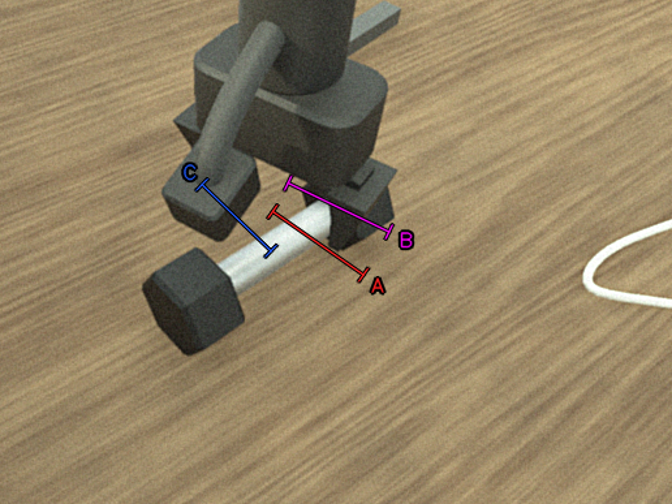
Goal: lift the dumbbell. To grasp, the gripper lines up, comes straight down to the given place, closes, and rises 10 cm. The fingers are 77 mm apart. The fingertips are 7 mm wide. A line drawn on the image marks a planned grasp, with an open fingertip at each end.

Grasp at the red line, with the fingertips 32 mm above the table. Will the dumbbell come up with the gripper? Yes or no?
No
